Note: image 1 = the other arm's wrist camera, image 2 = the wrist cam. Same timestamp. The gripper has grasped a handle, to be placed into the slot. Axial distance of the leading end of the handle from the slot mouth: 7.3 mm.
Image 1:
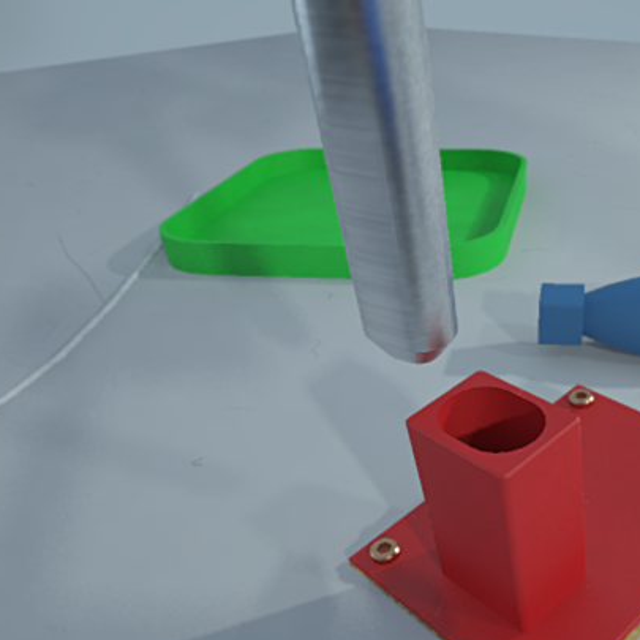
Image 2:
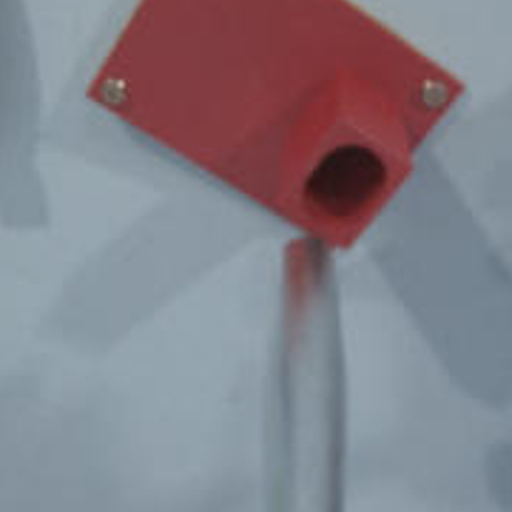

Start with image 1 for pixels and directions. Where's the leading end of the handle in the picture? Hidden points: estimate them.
[413, 349]
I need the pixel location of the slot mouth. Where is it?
[490, 417]
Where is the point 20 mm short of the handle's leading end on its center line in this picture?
[394, 230]
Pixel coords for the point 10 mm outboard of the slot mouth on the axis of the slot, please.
[482, 363]
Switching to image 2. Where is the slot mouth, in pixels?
[344, 187]
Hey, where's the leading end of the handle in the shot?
[301, 264]
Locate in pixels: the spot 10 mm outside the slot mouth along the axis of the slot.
[344, 209]
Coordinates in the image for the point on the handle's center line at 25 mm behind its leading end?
[302, 331]
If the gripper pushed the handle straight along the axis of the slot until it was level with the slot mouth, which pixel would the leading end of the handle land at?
[303, 246]
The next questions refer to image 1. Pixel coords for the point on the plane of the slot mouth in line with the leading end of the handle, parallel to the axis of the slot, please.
[422, 387]
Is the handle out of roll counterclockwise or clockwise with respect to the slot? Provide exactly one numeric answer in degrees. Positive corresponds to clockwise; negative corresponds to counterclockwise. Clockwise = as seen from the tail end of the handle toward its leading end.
-16
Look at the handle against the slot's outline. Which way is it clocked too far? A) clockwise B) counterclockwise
B
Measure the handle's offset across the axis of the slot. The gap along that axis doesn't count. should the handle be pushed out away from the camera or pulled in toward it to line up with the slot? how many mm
pulled in toward the camera, 11.4 mm
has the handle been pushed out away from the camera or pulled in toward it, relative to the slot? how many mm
pushed out away from the camera, 11.4 mm
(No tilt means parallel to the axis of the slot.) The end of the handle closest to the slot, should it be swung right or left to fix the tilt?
It should be swung right.
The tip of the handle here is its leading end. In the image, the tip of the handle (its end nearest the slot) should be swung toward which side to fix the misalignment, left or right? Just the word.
right
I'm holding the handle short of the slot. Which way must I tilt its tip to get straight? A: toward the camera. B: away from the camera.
A
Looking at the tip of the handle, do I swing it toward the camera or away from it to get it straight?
Toward
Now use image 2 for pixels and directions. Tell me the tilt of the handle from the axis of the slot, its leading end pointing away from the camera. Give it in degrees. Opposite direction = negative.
4
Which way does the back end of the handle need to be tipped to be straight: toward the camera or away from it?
The back end needs to be tipped away from the camera.
